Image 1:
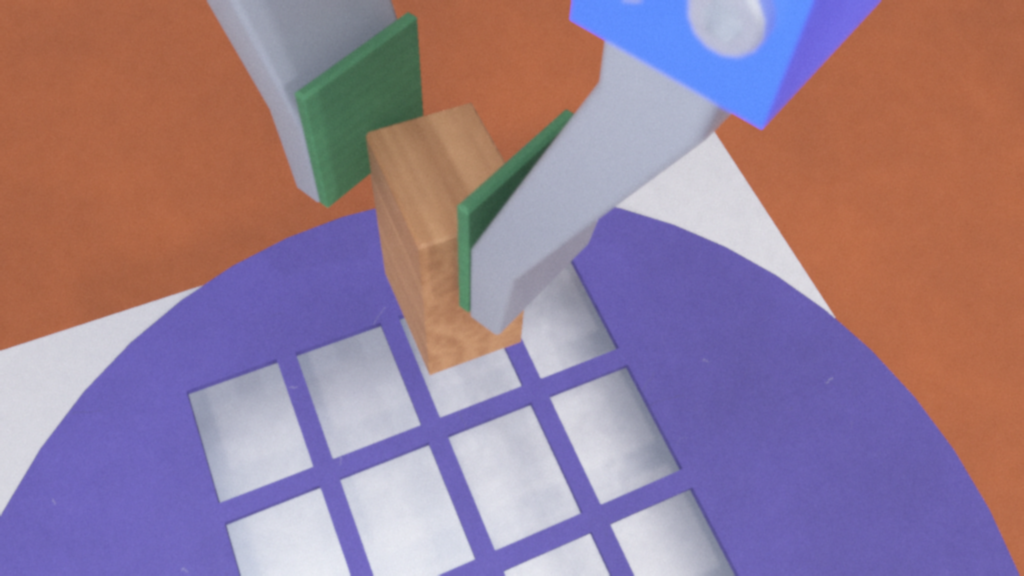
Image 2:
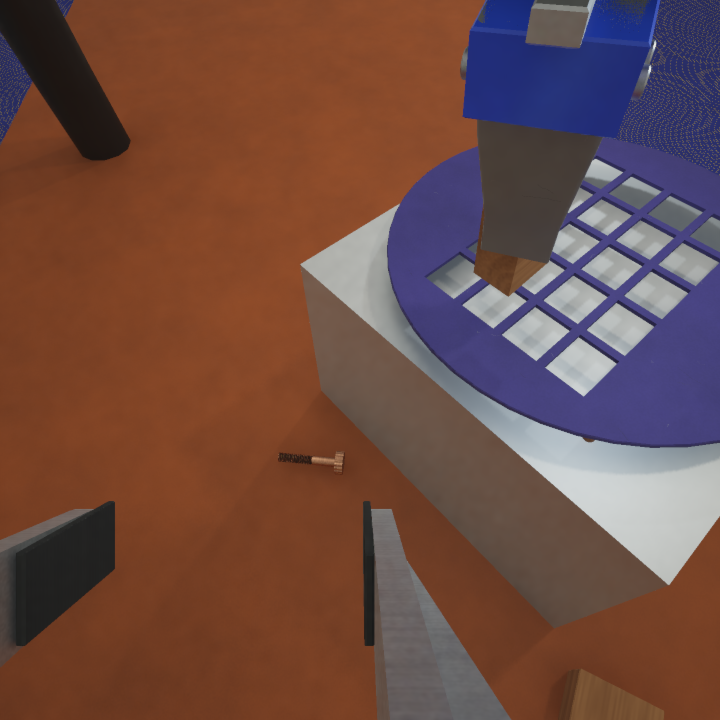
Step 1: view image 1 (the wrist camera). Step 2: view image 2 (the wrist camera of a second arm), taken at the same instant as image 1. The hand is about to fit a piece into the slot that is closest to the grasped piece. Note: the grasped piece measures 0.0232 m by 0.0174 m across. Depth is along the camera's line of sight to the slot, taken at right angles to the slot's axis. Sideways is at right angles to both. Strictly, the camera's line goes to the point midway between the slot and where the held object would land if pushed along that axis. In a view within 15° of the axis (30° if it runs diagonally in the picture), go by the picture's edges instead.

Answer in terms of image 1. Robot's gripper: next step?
Tilt the piece's upper end 5° nearer to the camera, pivoting on its leading end. Move the piece 1.9 mm to the right and 0.9 mm further from the camera. Then guide it straight in.
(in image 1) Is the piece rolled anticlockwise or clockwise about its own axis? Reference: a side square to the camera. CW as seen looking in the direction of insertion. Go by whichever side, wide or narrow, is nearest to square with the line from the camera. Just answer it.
Anticlockwise
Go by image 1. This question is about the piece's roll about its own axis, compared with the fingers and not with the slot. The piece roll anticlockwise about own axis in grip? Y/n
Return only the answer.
No
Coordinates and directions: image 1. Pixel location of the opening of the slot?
(459, 350)
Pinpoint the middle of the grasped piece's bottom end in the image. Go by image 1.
(451, 308)
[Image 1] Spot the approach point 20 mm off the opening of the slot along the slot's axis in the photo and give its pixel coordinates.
(462, 307)
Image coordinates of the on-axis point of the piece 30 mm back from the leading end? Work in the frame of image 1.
(447, 206)
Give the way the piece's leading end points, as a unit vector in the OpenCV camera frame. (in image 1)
[-0.04, 0.54, 0.84]
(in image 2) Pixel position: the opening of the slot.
(494, 301)
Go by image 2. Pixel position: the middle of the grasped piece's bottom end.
(510, 268)
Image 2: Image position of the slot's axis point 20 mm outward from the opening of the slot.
(505, 268)
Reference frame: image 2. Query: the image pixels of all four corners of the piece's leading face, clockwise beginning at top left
(475, 273), (512, 242), (545, 264), (507, 296)
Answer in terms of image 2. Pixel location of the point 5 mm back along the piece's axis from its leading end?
(512, 260)
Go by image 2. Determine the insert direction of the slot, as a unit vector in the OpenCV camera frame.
[0.02, 0.56, 0.83]
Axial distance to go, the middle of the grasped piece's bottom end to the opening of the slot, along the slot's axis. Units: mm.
21.3 mm
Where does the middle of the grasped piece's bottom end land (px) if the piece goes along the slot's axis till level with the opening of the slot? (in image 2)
(498, 304)
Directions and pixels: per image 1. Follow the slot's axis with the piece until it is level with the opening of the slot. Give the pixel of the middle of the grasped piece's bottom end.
(450, 353)
